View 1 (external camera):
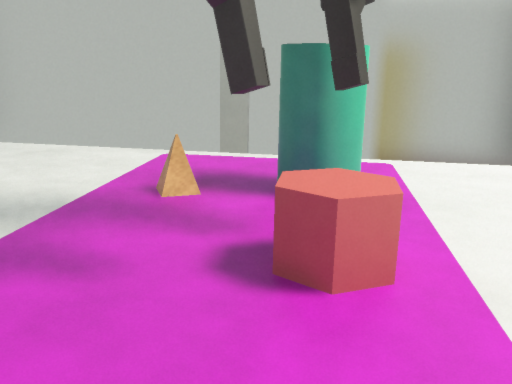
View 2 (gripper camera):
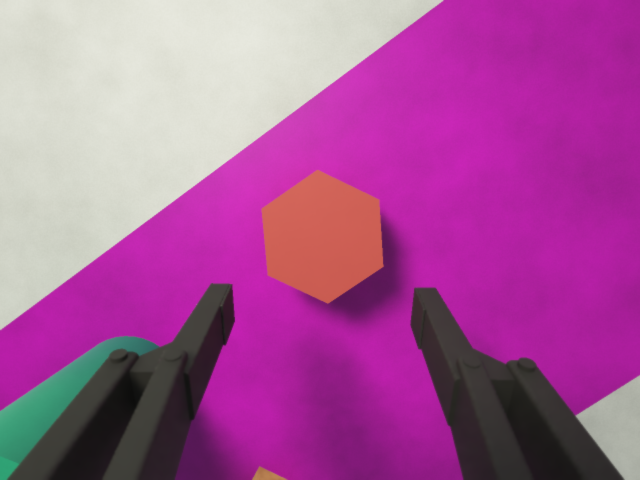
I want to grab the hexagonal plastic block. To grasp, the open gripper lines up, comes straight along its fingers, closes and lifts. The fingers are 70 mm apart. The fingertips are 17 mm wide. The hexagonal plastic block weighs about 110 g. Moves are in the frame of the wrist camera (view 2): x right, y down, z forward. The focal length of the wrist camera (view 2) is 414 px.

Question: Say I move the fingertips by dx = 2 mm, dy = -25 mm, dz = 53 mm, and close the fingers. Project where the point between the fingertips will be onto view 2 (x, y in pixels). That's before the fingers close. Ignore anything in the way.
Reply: [325, 239]

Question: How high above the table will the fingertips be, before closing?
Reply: 32 mm

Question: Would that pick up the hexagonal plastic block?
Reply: Yes.

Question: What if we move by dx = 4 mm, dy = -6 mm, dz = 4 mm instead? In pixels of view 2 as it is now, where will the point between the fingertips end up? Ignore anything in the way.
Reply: [333, 287]

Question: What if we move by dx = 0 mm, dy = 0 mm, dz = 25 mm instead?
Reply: [322, 296]
